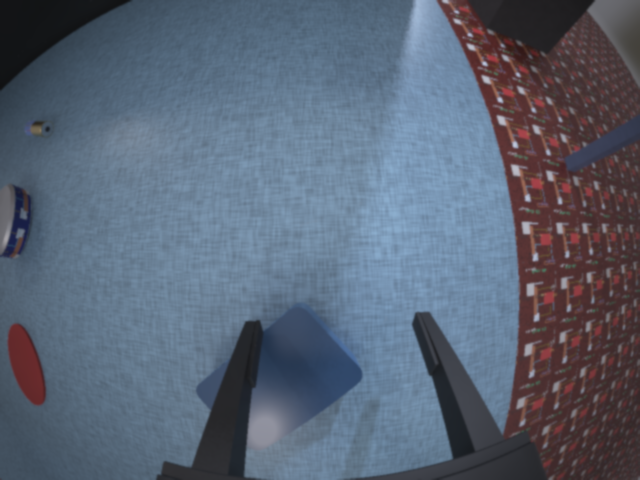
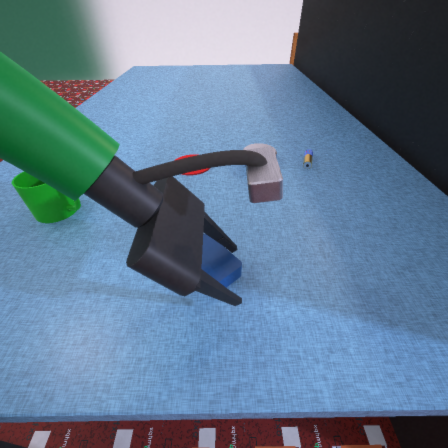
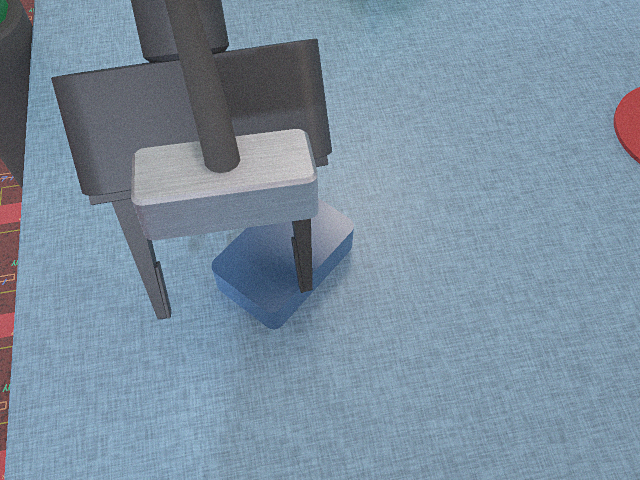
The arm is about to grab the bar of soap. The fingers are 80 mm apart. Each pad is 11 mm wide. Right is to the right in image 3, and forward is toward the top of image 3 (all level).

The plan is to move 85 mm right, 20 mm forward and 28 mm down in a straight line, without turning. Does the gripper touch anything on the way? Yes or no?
Yes
